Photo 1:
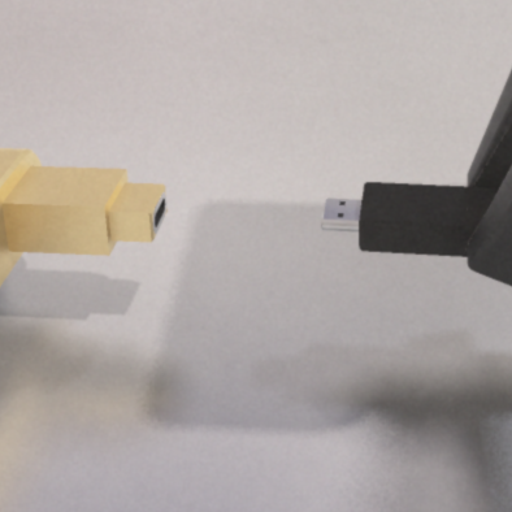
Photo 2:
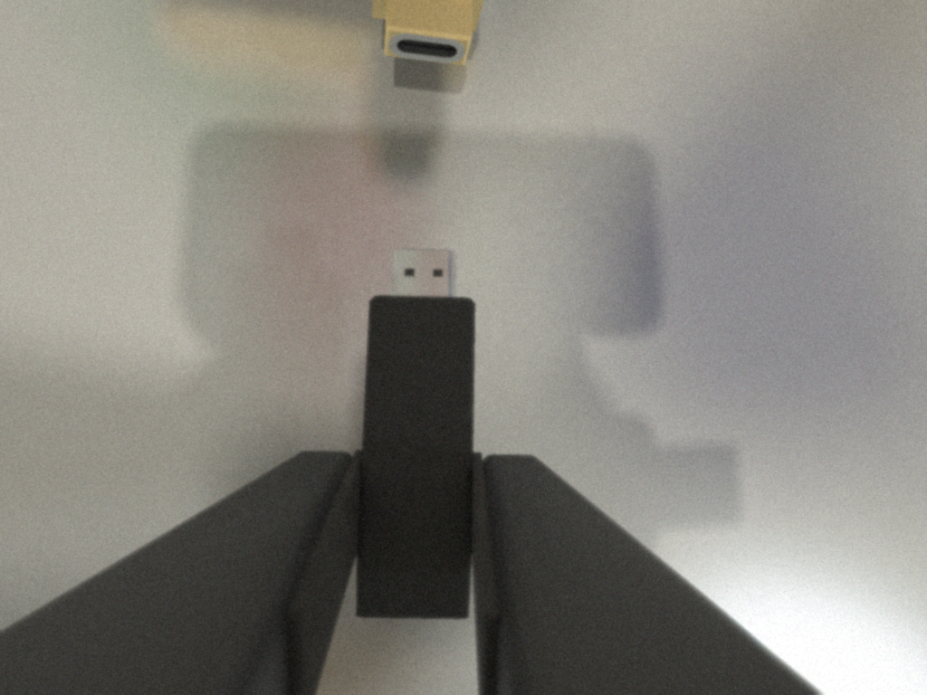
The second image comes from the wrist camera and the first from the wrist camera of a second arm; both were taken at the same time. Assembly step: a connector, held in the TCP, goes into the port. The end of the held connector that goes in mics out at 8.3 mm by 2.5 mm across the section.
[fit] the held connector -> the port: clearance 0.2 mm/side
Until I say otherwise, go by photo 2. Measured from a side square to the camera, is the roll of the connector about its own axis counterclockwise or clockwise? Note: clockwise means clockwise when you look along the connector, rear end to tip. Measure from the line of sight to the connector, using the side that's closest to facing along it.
Counterclockwise
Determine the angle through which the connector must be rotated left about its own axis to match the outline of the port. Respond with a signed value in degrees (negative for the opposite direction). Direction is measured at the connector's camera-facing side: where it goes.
-8.8
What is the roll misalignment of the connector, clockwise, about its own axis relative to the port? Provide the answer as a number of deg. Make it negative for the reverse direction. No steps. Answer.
-8.8
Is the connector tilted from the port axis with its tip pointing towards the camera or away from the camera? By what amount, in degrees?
Towards, 0.9°
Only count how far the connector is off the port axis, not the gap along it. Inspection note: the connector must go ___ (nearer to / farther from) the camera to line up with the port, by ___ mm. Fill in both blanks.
Farther from, 1 mm
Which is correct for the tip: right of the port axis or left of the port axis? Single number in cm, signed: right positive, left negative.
0.0
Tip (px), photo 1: (323, 213)
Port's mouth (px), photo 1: (159, 212)
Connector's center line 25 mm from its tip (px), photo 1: (461, 220)
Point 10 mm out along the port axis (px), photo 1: (212, 214)
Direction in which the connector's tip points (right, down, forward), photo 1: [-0.99, -0.04, 0.14]
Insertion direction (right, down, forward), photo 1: [-0.99, -0.02, 0.14]
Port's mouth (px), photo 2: (427, 48)
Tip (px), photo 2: (425, 251)
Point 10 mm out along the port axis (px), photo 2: (425, 111)
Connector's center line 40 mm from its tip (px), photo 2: (414, 571)
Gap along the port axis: 3.1 cm
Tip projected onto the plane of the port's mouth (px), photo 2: (429, 44)
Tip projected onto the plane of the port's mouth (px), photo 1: (159, 208)
